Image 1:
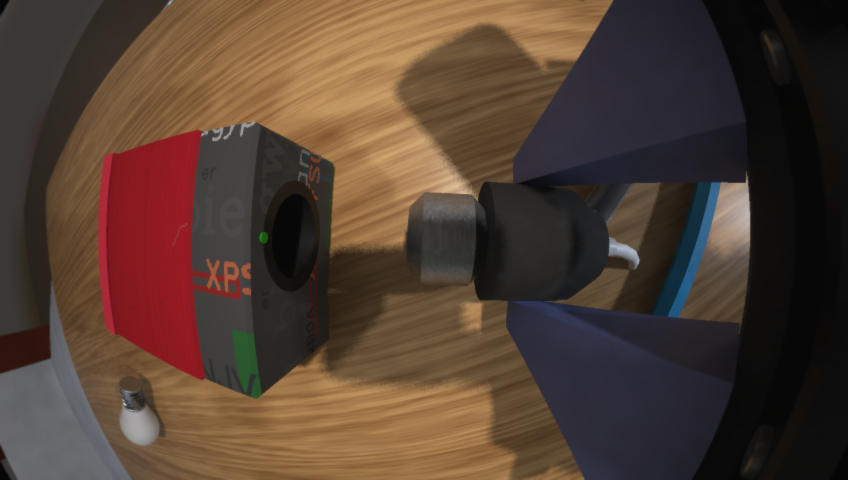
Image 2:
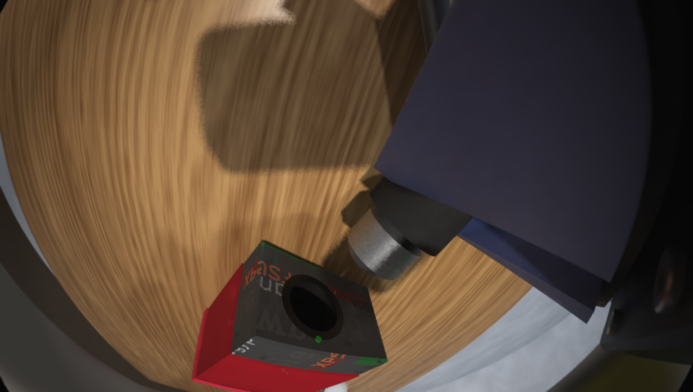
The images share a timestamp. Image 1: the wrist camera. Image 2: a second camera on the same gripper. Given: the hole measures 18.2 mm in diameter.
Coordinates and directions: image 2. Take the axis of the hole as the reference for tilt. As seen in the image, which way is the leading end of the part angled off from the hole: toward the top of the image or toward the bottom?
bottom
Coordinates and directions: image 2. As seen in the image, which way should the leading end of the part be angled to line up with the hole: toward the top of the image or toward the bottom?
top
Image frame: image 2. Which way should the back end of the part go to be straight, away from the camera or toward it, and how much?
Toward the camera, 3 degrees.
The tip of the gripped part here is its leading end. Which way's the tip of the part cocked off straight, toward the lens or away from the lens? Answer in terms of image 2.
Toward
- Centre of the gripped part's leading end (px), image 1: (409,237)
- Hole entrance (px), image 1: (295,236)
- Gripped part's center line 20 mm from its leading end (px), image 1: (511,242)
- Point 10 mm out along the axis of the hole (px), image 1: (337,238)
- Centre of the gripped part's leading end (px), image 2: (367,260)
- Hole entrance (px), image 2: (314,305)
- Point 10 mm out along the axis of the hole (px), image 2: (334,290)
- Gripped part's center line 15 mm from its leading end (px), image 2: (407,220)
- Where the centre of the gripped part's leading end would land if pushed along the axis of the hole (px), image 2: (311,304)
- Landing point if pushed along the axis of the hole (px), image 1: (295,231)
